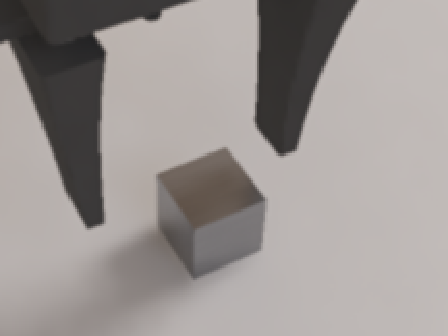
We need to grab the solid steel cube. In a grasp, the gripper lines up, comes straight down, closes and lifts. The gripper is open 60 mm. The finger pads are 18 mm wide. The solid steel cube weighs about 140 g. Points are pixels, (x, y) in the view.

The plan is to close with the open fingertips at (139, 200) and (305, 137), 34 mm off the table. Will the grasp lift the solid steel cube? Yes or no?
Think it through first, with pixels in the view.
Way in: clear.
Between the pads: nothing. They close 8 mm short of it.
Answer: No
